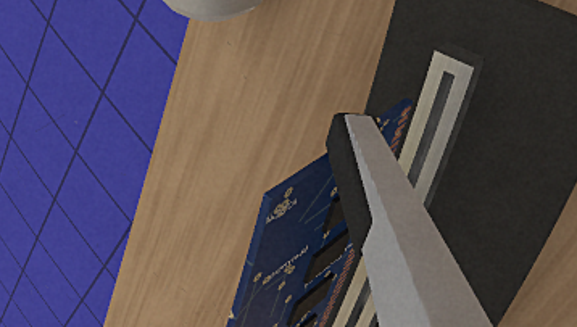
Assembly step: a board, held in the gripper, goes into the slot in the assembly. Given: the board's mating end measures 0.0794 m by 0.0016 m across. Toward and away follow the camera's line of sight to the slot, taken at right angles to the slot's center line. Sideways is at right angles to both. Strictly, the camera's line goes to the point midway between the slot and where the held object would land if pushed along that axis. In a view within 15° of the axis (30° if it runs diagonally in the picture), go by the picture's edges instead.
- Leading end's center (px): (354,247)
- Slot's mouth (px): (395,221)
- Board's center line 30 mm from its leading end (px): (266,320)
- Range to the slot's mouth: 16.2 cm
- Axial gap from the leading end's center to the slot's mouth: 15.0 mm
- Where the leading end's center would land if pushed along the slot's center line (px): (387,217)
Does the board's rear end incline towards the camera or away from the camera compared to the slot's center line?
Away
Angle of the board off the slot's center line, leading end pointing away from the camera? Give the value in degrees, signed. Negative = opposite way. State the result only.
-2
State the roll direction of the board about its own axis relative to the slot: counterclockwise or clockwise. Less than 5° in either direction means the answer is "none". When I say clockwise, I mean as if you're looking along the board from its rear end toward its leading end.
none
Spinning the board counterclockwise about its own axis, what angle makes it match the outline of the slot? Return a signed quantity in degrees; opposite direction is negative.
+1
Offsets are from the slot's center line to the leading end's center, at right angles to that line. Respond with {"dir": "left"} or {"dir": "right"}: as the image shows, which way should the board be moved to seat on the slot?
{"dir": "right"}
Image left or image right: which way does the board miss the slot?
Image left
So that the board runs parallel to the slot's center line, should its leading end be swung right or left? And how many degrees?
Left, 1°
